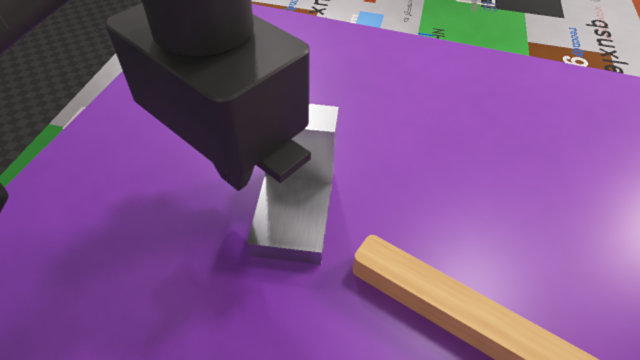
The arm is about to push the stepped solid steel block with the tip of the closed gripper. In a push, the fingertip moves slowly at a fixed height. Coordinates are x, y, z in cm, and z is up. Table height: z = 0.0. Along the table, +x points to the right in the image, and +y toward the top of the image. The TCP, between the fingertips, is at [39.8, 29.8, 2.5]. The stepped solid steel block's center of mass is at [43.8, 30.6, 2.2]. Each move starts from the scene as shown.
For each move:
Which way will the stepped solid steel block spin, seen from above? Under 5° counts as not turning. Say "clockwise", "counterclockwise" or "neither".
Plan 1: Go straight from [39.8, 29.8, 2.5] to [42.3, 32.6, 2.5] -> clockwise
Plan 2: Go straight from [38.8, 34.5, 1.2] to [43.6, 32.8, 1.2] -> clockwise
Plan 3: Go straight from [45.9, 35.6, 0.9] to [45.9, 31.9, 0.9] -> clockwise
